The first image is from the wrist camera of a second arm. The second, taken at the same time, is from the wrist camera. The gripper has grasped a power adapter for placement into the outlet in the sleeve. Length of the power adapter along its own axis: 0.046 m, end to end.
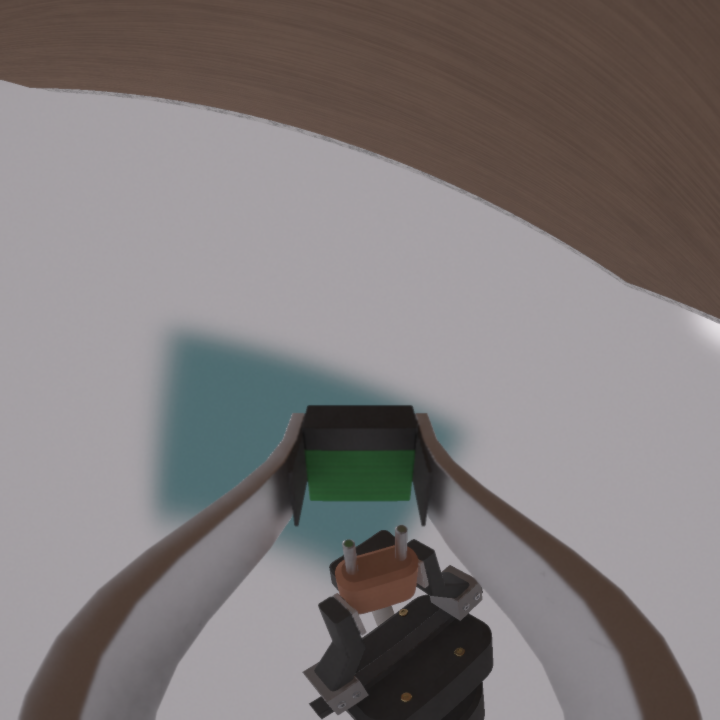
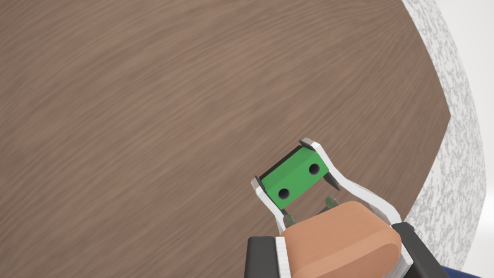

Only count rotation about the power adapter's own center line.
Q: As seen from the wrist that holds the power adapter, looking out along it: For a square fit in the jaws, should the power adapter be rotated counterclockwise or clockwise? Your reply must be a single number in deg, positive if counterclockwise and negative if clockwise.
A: -22

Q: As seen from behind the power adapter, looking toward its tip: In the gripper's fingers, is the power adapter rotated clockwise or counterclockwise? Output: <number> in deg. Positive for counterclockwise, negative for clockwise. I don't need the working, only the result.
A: 22

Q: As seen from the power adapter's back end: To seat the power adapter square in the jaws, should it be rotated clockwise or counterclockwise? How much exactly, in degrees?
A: Clockwise, 22°

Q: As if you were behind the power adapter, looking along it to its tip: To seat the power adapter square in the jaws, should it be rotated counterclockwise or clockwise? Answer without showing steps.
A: Clockwise
